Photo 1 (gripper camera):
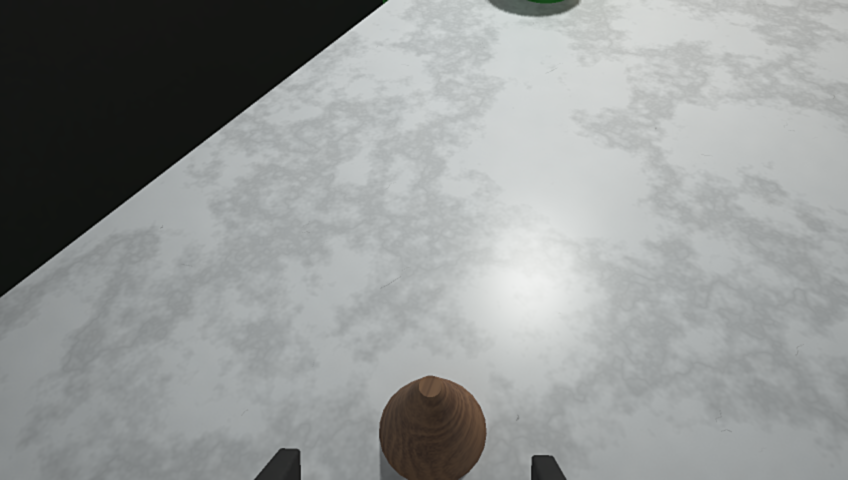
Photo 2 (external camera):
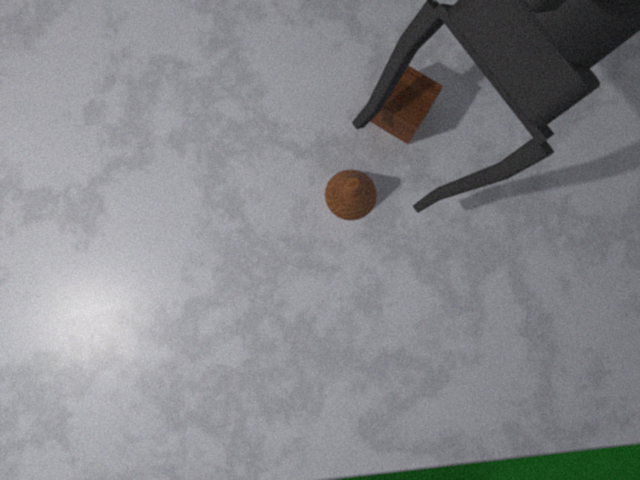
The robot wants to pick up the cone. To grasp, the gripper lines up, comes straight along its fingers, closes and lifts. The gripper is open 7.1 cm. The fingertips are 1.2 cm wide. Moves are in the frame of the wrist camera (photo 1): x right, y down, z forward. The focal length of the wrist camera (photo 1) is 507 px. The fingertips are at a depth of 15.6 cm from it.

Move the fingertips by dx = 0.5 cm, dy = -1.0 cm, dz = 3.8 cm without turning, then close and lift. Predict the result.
It's held firmly, and lifts cleanly.

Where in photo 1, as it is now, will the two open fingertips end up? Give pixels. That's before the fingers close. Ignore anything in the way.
[338, 397] and [523, 401]

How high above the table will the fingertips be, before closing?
1.9 cm
